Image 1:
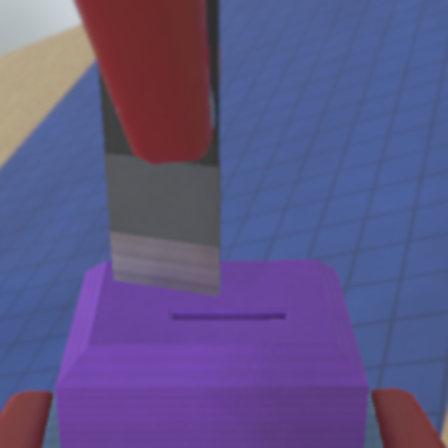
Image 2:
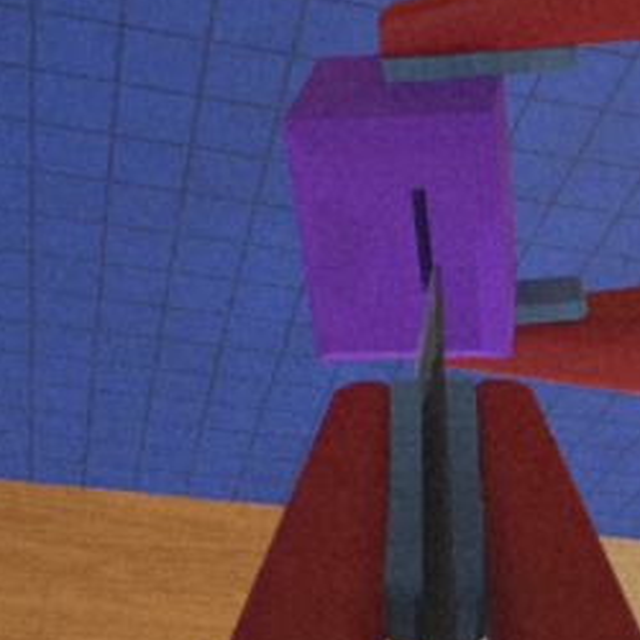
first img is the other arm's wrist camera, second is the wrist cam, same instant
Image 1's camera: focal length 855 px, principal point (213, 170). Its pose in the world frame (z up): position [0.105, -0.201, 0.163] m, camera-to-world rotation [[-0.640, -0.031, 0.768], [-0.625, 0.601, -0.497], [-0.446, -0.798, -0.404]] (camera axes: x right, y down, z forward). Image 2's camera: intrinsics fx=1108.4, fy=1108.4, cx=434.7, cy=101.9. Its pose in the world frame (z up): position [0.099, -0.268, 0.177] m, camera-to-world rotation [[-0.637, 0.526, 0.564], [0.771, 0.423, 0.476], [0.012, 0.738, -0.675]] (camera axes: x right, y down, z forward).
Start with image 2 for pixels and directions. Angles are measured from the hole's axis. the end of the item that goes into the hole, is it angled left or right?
left
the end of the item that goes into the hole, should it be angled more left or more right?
right
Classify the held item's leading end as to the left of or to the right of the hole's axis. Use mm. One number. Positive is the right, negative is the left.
1
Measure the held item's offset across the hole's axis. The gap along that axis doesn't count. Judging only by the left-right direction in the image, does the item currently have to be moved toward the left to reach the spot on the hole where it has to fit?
Yes
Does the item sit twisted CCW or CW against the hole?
It sits twisted 15° CW.
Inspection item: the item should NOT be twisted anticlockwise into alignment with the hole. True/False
False
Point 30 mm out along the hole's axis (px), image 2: (353, 546)
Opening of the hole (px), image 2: (422, 240)
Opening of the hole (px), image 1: (229, 313)
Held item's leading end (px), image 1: (166, 286)
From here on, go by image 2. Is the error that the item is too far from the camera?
Yes
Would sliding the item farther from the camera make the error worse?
Yes
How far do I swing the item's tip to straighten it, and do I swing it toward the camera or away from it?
2°, toward the camera
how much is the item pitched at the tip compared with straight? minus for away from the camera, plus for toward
-2°
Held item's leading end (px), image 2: (428, 309)
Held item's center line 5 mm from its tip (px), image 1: (164, 224)
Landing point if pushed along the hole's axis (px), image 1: (167, 316)
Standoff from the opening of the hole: 2 mm
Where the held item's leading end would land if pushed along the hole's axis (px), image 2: (431, 292)
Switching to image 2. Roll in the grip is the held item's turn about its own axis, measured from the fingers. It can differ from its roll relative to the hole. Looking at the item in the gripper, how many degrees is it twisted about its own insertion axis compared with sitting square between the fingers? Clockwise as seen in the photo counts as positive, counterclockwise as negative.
11°
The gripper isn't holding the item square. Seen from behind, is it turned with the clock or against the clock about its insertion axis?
It's turned with the clock.
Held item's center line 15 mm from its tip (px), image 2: (431, 445)
